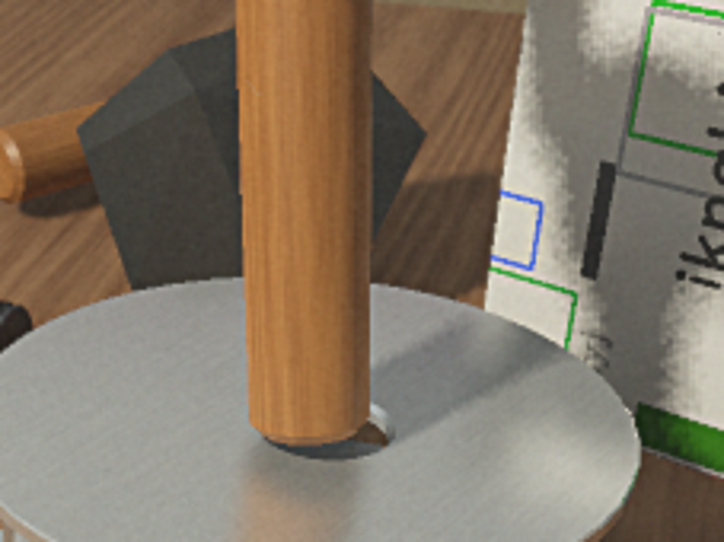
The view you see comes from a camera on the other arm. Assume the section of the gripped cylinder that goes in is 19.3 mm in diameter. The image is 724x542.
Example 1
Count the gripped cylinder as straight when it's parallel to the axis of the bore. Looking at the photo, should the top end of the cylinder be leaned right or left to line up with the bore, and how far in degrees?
Right, 4.6°
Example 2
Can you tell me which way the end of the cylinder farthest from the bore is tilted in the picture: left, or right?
Left
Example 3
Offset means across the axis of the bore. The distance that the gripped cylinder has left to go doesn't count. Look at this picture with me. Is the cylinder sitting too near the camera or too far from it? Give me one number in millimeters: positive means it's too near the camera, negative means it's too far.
+6.4 mm
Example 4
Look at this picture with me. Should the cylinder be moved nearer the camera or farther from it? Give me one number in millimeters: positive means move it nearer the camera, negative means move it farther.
-6.4 mm
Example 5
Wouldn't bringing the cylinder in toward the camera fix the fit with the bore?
No
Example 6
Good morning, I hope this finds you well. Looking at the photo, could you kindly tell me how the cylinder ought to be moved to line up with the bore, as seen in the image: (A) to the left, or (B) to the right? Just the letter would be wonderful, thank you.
B
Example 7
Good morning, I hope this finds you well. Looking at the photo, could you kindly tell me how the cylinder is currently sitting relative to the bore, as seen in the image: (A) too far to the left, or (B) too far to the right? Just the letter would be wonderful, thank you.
A
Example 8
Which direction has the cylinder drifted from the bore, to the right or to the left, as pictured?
It has drifted to the left.
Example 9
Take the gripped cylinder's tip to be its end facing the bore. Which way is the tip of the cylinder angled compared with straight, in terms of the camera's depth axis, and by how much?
Toward the camera, 10.1°
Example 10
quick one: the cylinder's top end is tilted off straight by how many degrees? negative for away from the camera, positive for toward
-10.1°
